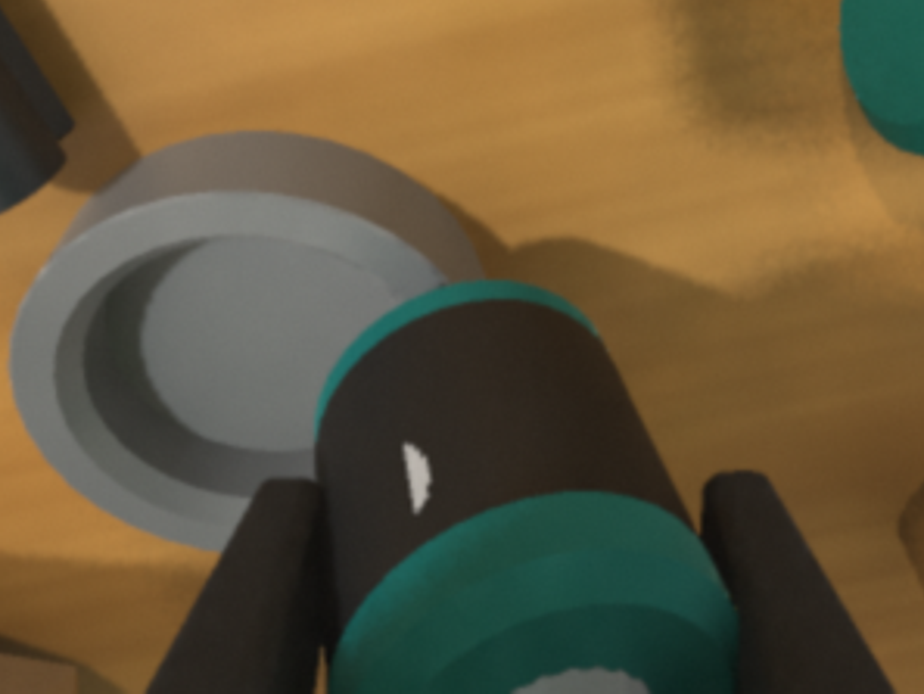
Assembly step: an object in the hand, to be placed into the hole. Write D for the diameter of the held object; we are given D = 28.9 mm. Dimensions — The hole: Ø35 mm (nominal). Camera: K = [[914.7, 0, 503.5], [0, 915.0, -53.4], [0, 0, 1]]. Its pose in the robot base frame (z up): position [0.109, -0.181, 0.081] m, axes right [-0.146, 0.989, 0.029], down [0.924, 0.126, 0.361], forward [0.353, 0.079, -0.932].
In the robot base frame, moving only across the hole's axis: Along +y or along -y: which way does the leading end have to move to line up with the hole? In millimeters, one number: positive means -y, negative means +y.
21
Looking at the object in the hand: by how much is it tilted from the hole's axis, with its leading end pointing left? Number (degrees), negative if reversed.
11
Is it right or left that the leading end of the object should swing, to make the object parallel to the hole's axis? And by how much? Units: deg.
right, 11°
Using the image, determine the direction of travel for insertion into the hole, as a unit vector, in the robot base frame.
[0.00, 0.00, -1.00]
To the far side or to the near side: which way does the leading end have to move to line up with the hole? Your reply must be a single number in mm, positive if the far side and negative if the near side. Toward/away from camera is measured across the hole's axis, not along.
6
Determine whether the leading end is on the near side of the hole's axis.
yes
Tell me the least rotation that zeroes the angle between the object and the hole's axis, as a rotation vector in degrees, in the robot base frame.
[11, 6, 0]
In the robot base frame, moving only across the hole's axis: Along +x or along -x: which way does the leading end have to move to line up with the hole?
+x
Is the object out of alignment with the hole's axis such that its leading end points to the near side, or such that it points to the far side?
far side
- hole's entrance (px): (252, 393)
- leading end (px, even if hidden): (463, 395)
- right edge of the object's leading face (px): (583, 391)
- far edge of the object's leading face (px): (447, 498)
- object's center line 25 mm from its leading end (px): (530, 651)
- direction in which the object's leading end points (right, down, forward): [-0.23, -0.28, 0.93]
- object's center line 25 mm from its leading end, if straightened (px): (459, 680)
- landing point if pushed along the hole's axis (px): (464, 371)
